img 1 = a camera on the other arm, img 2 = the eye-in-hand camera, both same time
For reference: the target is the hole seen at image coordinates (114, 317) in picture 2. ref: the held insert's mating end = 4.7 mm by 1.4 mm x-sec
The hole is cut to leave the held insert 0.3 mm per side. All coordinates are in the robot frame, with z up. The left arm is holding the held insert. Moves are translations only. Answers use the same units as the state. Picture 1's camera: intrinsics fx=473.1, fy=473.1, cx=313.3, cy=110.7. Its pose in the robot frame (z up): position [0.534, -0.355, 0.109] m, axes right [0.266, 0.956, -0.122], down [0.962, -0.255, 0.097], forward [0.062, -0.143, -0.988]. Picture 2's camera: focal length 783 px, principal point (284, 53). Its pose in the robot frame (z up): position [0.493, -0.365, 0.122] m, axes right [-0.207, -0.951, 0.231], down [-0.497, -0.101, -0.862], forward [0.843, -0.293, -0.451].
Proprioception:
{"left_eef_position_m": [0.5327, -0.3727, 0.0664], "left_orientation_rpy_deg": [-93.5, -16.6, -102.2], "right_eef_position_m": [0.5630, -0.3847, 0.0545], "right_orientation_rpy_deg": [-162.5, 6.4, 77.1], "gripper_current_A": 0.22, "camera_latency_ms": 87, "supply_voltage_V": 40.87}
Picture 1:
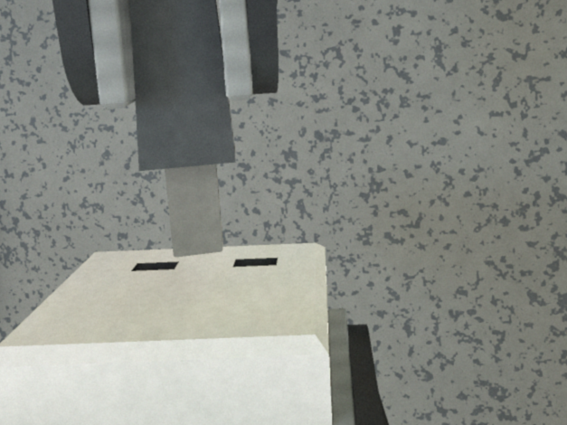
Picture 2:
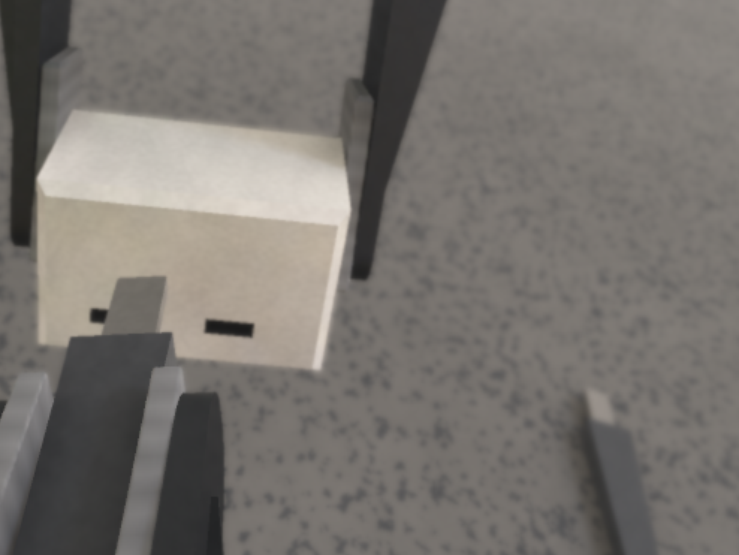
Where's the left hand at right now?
[0.5327, -0.3727, 0.0664]
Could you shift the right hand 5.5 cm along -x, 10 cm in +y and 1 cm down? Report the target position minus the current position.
[-0.0550, 0.1000, -0.0100]
